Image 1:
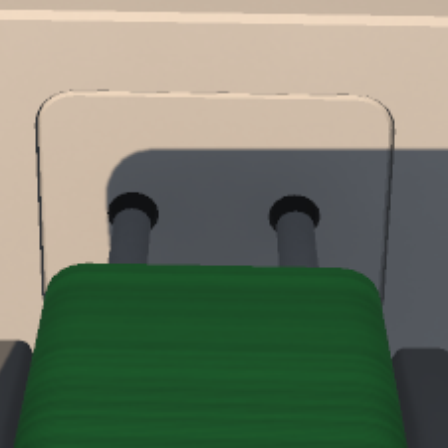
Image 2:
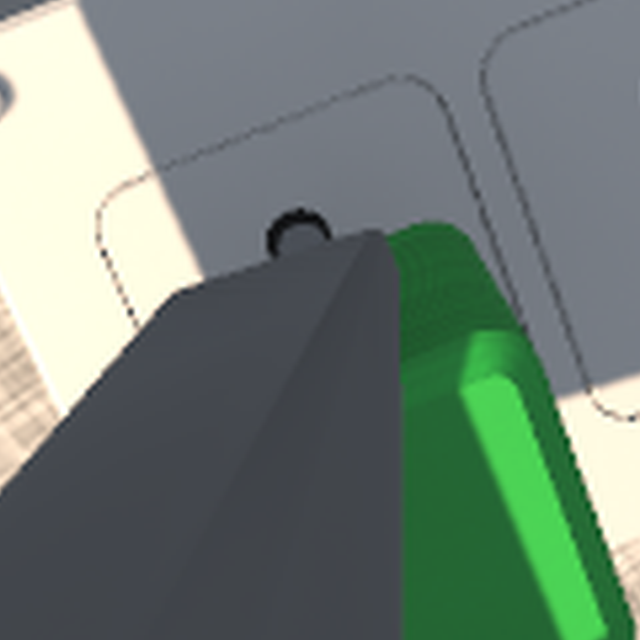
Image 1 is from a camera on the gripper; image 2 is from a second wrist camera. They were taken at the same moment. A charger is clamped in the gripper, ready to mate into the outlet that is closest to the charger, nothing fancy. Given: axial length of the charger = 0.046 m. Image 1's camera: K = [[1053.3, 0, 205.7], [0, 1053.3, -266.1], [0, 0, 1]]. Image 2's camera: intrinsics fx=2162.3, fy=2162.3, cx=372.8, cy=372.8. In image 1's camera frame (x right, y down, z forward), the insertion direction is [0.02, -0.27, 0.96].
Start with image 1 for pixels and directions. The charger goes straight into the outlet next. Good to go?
Yes. It's lined up and straight, so slide it straight in.
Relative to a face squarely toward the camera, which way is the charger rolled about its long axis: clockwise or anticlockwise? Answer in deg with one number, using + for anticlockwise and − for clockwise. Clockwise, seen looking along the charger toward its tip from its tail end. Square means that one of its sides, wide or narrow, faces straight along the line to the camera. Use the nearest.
0
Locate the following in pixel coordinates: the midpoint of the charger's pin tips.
(213, 222)
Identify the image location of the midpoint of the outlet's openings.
(213, 215)
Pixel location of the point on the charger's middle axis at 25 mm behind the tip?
(211, 413)
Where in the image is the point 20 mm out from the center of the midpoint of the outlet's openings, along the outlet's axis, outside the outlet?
(211, 357)
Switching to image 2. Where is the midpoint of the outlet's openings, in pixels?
(335, 330)
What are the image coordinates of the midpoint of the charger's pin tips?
(338, 334)
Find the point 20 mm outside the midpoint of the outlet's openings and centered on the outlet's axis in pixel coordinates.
(371, 423)
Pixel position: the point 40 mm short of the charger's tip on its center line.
(418, 543)
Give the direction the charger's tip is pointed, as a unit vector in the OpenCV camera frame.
[-0.16, -0.41, 0.90]
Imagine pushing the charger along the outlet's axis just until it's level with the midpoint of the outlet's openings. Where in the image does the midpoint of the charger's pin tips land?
(336, 329)
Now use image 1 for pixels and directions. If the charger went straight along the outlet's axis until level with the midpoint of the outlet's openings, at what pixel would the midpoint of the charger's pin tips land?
(213, 215)
